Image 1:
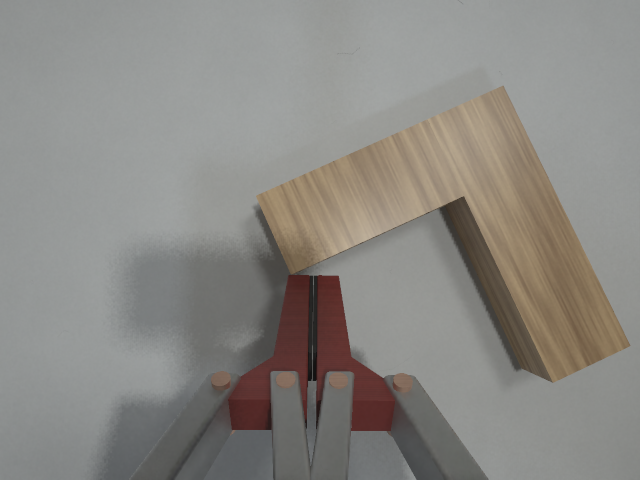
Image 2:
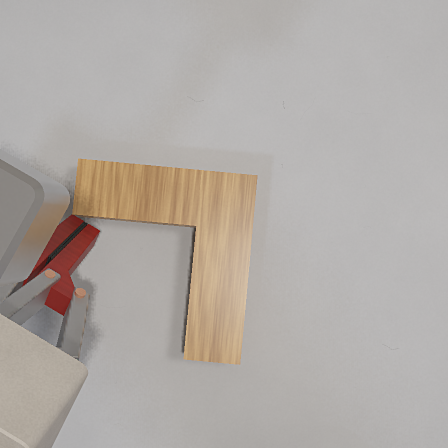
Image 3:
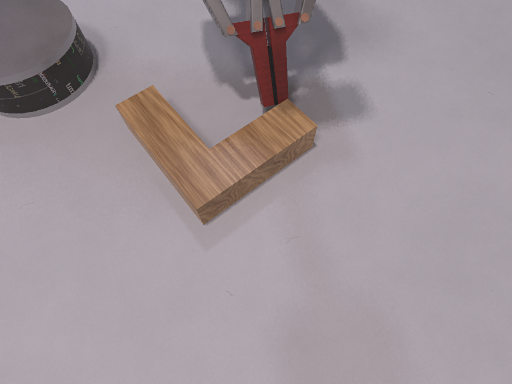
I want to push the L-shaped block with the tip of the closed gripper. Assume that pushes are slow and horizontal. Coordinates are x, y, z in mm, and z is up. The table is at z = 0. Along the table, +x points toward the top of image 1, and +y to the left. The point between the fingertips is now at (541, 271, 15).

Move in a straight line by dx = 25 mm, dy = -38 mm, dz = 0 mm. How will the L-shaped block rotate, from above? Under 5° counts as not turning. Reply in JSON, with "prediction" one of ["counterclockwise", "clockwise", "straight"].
{"prediction": "clockwise"}
